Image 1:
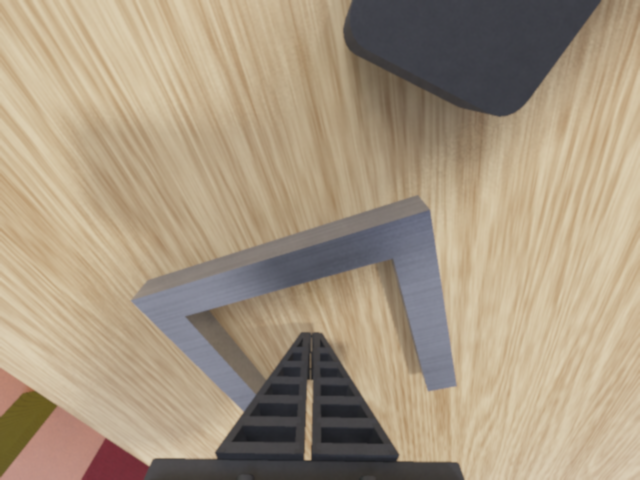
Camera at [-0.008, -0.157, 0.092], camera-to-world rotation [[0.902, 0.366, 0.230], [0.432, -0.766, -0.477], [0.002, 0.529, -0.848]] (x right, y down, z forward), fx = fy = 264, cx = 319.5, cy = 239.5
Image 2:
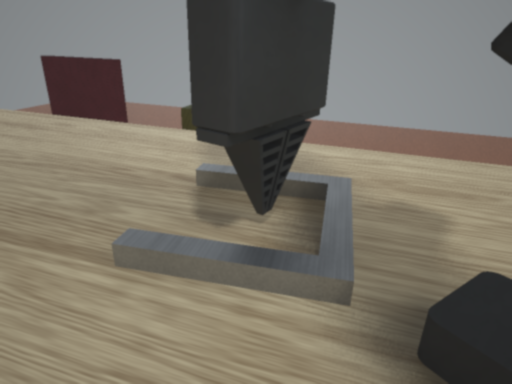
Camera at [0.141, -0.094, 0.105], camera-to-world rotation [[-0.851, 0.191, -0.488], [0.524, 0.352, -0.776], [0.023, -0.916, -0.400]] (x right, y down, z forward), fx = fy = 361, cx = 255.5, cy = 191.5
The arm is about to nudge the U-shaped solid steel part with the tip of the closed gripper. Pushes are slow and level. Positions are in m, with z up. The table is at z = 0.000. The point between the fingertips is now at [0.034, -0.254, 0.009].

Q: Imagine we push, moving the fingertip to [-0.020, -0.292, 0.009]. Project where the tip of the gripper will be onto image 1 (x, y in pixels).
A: [182, 349]

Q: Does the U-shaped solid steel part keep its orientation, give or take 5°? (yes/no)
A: yes
